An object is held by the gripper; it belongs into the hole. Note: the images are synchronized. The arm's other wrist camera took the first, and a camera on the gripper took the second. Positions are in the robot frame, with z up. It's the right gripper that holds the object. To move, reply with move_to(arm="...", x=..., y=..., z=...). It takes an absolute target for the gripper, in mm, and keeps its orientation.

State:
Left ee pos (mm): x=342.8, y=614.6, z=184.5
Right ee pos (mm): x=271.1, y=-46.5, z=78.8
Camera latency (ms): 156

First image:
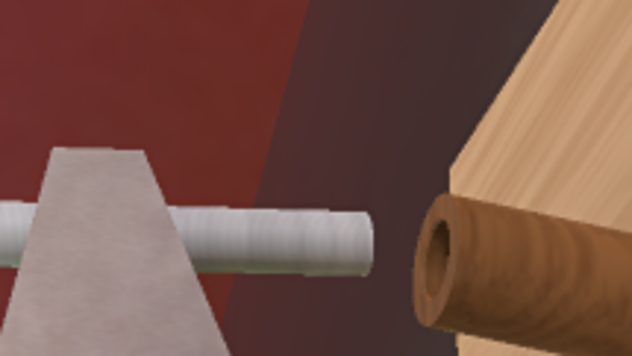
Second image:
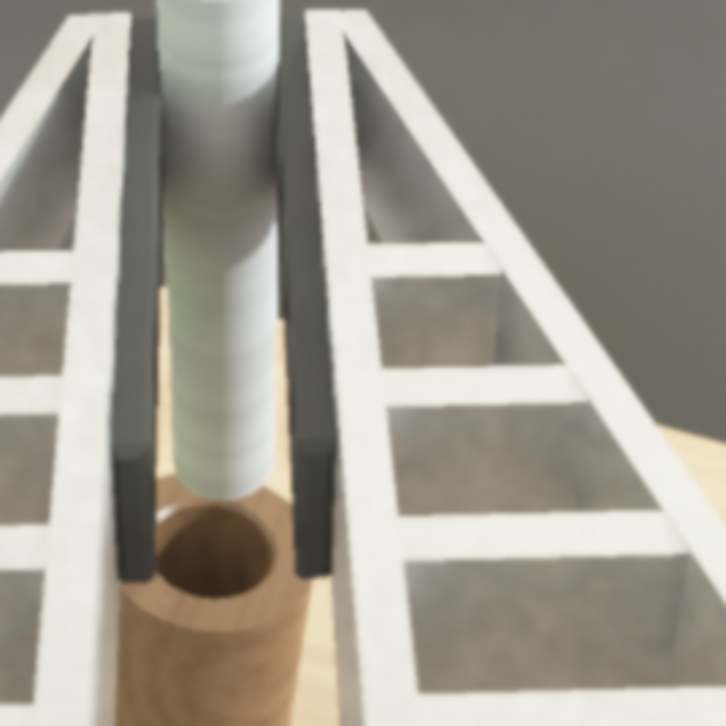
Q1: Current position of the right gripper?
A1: x=271.1, y=-46.5, z=78.8
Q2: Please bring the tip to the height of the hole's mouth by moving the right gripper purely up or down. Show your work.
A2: Now at x=271.1, y=-46.5, z=78.8
Move by x=0.0, y=0.0, z=-6.8
x: 271.1 + 0.0 = 271.1
y: -46.5 + 0.0 = -46.5
z: 78.8 - 6.8 = 72.0
So: move_to(arm="right", x=271.1, y=-46.5, z=72.0)
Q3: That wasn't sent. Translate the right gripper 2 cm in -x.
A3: move_to(arm="right", x=251.1, y=-46.5, z=78.8)
